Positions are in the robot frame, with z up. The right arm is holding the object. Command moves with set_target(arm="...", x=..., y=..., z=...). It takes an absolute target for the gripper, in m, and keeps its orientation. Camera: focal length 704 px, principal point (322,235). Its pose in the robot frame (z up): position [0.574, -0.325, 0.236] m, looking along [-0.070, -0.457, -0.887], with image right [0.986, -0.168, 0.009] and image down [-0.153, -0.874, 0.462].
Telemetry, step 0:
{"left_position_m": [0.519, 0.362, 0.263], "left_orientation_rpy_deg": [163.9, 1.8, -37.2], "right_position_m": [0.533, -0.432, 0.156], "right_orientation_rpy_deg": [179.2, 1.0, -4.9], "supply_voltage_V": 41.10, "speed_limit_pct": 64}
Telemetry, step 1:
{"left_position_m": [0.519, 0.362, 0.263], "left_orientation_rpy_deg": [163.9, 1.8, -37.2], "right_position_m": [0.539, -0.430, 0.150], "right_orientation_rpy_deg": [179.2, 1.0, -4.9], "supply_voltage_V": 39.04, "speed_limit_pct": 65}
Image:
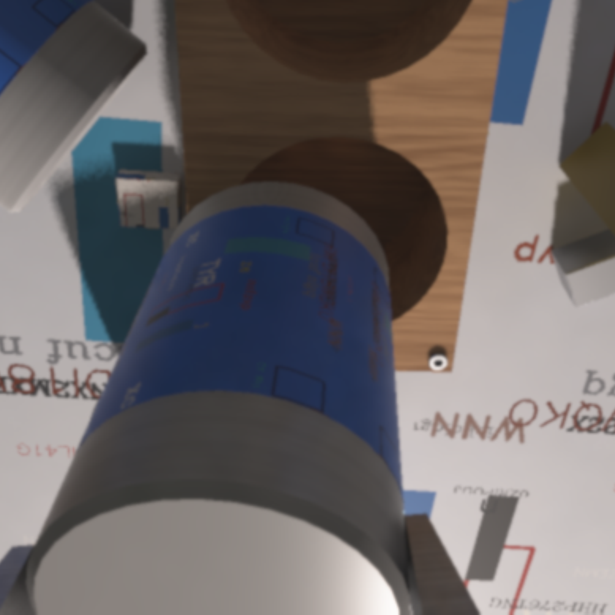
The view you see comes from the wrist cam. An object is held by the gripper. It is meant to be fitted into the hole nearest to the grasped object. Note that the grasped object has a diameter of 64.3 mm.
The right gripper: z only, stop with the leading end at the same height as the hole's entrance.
set_target(arm="right", x=0.539, y=-0.430, z=0.140)
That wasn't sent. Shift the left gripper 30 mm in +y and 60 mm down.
set_target(arm="left", x=0.519, y=0.392, z=0.203)
